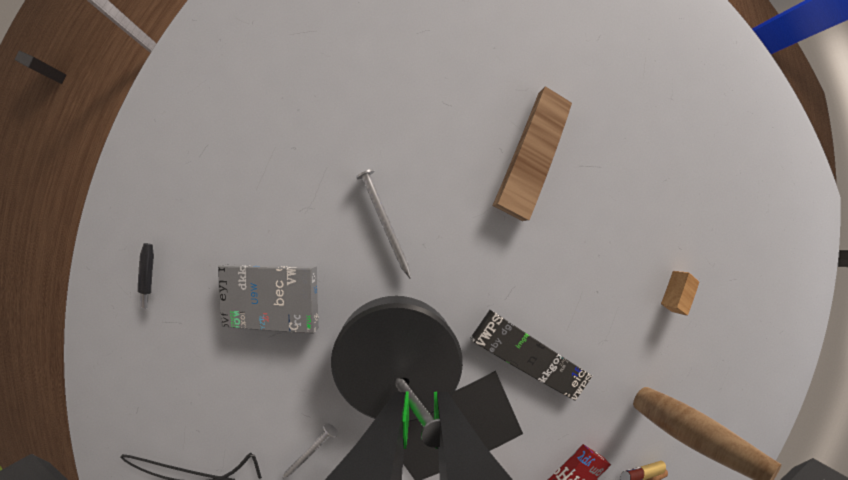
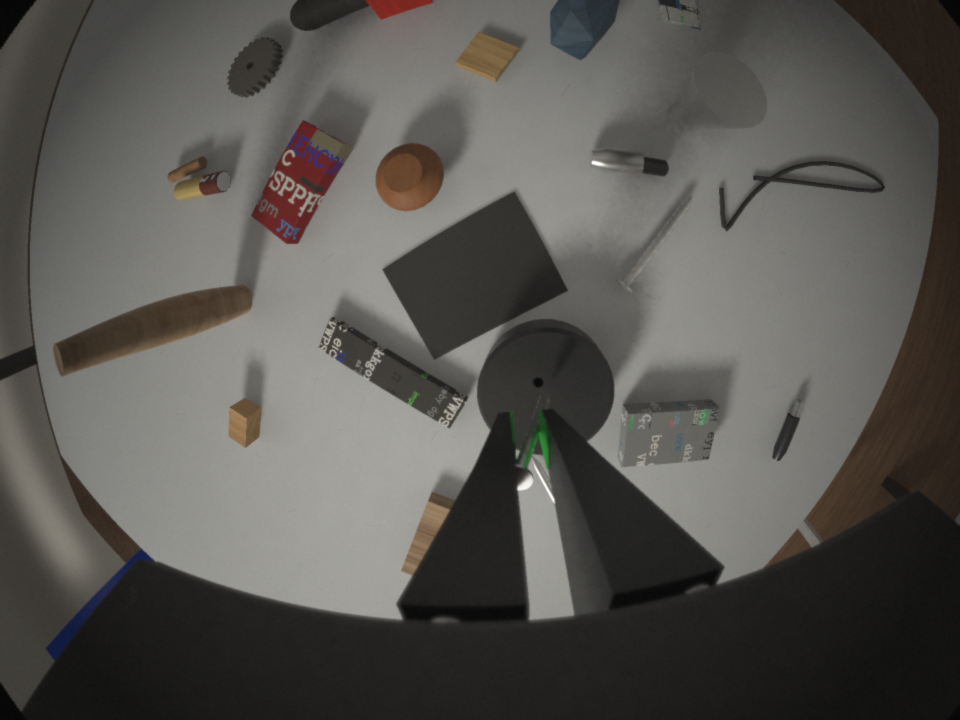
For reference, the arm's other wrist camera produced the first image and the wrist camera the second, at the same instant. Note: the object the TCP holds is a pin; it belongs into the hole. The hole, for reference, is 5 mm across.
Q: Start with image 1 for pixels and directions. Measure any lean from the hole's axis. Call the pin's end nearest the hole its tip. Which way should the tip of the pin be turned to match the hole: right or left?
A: Right
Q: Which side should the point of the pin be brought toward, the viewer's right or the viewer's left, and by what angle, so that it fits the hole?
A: The viewer's right, 11°
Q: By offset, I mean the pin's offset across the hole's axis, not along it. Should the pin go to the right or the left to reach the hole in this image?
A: The right
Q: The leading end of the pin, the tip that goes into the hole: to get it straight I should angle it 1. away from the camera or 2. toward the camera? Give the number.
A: 2
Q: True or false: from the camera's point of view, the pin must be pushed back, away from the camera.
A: True
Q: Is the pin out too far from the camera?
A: No
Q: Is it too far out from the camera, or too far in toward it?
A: Too far in toward the camera, 3.5 mm.
